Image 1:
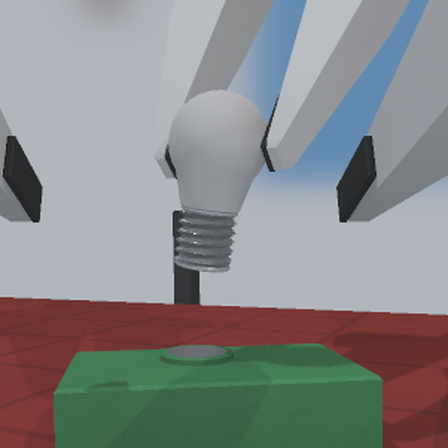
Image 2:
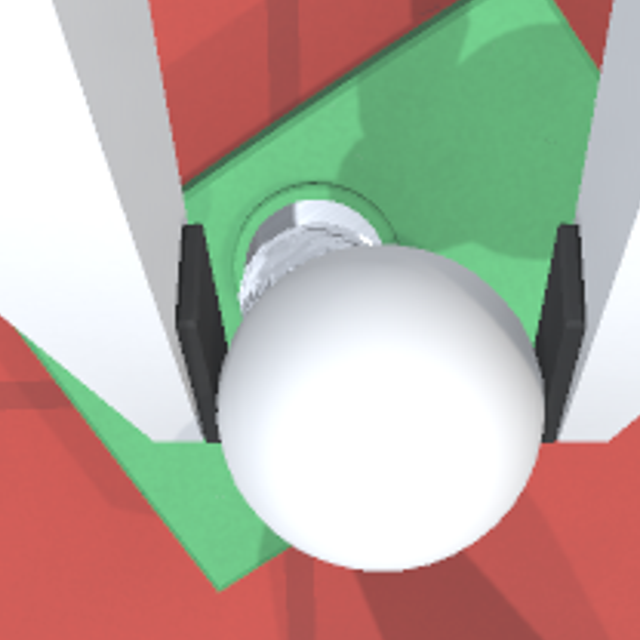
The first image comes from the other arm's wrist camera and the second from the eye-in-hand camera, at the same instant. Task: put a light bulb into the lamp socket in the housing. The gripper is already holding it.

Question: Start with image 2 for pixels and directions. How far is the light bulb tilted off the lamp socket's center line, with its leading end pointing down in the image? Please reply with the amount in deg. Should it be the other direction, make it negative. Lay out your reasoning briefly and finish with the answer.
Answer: Leading end at [315, 295]
30 mm back along its center line: [384, 413]
If it were straight, that would be at [297, 391]
The difference has a component of 25.1 px down in the image
At about 13.83 px/mm, that's 25.1 / 13.83 = 1.8 mm
Its tail end leans asin(1.8 / 30) = 3° that way, so its leading end points up in the image
Final answer: -3
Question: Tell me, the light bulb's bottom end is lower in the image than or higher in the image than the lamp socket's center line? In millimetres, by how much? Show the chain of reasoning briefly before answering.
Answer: Leading end at [315, 295], lamp socket at [315, 269]
Gap along the axis ≈ 20.2 mm
Pushed straight in, it lands at [324, 252]
Its miss has a component of 16.5 px up in the image
Scale that way ≈ 9.6 px/mm
Offset = 16.5 / 9.6 = 1.7 mm
Final answer: 1.7 mm higher
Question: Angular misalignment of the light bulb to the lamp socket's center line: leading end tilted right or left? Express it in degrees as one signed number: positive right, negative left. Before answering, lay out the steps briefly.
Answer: Leading end at [315, 295]
30 mm back along its center line: [384, 413]
If it were straight, that would be at [297, 391]
The difference has a component of 86.1 px right
At about 14.47 px/mm, that's 86.1 / 14.47 = 6.0 mm
Its tail end leans asin(6.0 / 30) = 12° that way, so its leading end points left
Final answer: -12
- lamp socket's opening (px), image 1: [196, 351]
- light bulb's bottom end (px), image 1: [202, 266]
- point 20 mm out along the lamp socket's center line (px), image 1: [195, 267]
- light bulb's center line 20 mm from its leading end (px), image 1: [213, 181]
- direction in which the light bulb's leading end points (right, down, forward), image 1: [-0.13, 0.97, 0.20]
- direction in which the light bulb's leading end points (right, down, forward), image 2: [-0.20, -0.45, 0.87]
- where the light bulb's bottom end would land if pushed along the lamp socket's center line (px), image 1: [203, 350]
